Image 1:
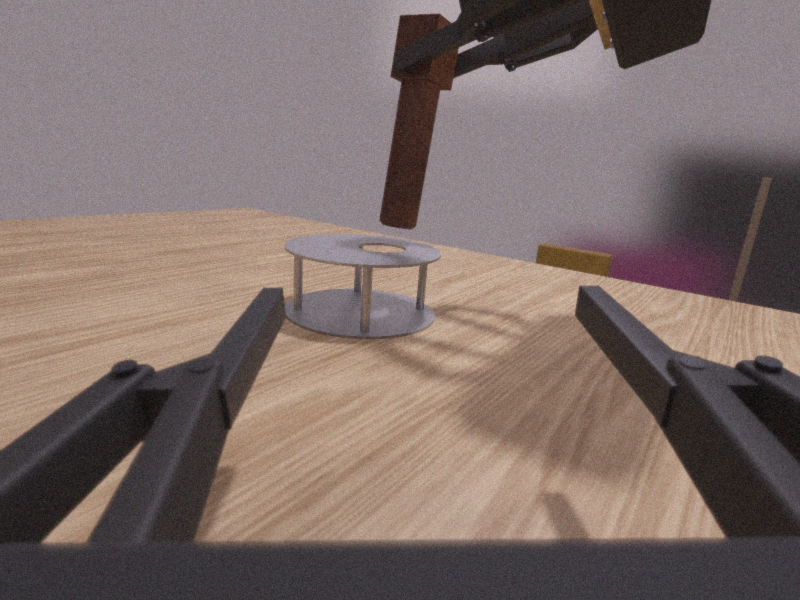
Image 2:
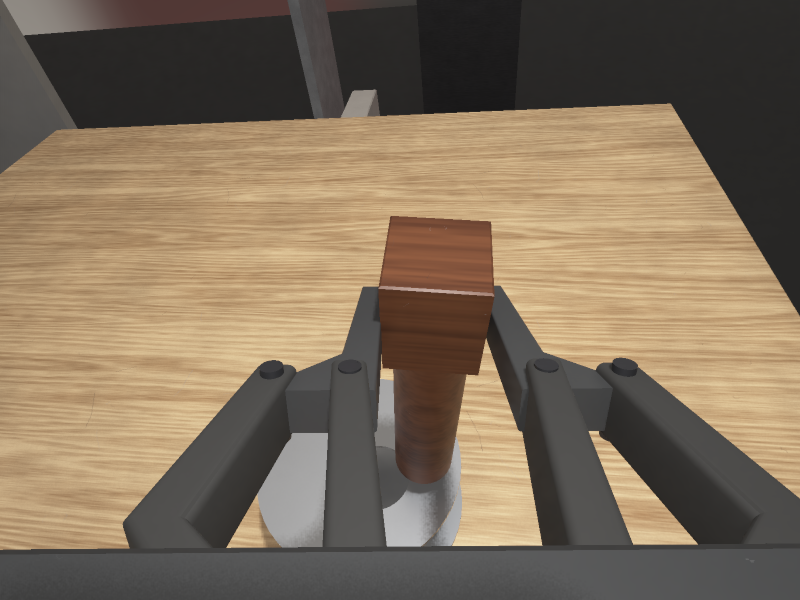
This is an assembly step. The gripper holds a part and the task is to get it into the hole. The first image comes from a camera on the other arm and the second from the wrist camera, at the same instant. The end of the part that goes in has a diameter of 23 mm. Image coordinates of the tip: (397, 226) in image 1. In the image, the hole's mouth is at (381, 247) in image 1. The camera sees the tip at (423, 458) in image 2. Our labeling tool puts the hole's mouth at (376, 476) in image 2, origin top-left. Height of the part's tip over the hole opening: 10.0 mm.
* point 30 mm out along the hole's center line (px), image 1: (385, 195)
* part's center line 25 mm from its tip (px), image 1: (404, 185)
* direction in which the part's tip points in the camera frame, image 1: [-0.17, 0.96, 0.23]
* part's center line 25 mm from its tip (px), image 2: (425, 429)
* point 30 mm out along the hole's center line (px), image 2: (366, 440)
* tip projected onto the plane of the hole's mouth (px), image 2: (424, 469)
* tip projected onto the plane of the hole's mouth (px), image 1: (395, 242)
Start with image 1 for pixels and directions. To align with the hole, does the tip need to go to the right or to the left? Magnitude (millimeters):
left, 8 mm
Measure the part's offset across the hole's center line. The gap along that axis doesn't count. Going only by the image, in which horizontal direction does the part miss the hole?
Rightward
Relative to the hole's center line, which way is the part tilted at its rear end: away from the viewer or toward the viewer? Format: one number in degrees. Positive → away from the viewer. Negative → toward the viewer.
3
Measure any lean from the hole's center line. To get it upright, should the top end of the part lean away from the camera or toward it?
toward
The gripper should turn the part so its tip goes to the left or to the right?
So the tip goes to the right.
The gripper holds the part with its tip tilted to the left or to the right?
The tip is tilted to the left.
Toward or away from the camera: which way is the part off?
Away from the camera
